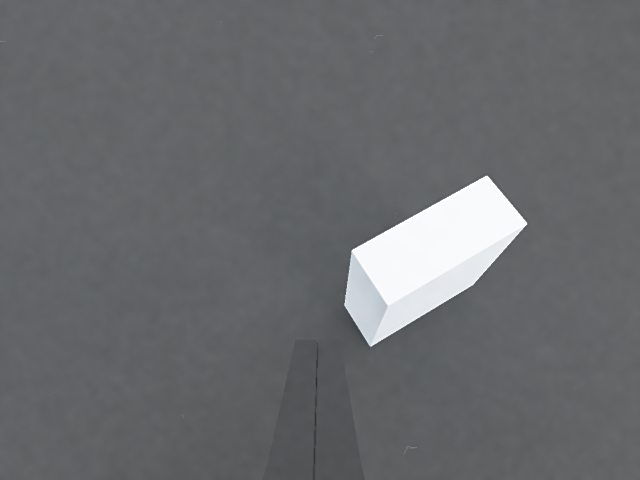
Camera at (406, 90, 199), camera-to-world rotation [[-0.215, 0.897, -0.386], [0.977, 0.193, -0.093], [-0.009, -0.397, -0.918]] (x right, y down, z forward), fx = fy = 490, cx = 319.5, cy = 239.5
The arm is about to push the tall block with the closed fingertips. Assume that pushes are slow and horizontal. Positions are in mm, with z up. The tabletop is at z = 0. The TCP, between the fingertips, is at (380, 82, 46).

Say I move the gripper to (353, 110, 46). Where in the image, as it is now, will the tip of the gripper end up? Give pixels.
(420, 291)

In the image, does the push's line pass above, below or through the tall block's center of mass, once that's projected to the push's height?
Below it

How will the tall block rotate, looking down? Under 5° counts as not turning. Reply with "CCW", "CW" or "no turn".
CCW

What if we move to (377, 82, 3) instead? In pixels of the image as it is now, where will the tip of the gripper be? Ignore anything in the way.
(320, 367)

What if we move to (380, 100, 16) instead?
(368, 379)

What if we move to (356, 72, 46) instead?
(305, 276)

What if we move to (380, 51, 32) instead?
(229, 342)

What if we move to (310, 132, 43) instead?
(495, 196)

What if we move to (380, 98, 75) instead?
(378, 347)

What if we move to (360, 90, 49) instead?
(355, 296)
